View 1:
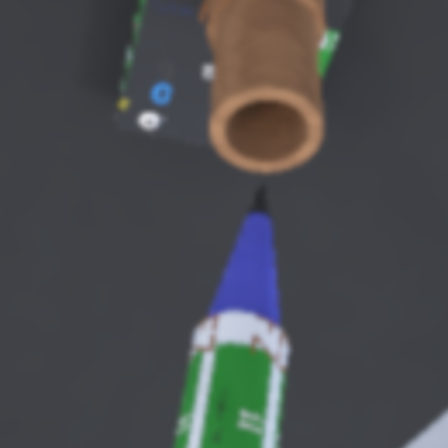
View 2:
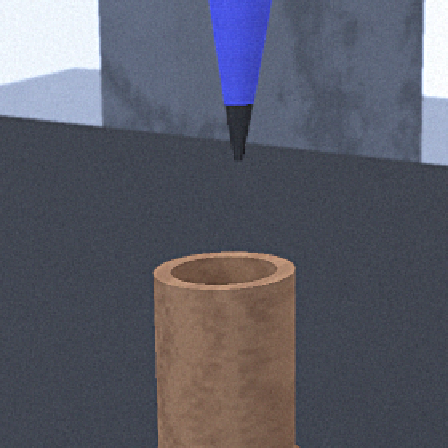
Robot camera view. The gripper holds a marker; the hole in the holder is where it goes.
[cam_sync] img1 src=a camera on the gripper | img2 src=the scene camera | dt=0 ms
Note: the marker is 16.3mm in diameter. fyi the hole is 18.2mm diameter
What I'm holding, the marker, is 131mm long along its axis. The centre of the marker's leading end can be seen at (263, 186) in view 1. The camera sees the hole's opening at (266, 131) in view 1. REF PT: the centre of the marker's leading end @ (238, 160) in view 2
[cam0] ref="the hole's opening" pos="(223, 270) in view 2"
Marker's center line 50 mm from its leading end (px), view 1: (232, 400)
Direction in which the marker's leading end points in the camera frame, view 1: [0.12, -0.72, 0.68]
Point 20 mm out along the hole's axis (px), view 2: (221, 156)
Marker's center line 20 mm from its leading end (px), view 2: (239, 39)
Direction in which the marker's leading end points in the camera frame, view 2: [0.05, 0.96, 0.27]
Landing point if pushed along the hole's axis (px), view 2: (239, 269)
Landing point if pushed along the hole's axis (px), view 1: (262, 122)
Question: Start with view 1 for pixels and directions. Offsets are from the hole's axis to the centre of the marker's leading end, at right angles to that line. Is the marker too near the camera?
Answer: Yes
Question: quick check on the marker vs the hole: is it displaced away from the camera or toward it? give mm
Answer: toward the camera, 2.6 mm
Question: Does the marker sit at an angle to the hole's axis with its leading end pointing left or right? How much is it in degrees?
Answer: Right, 6 deg
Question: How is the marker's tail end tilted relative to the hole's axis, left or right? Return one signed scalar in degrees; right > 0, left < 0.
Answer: -6
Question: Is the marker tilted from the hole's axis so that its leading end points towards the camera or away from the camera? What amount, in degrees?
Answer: 0 deg
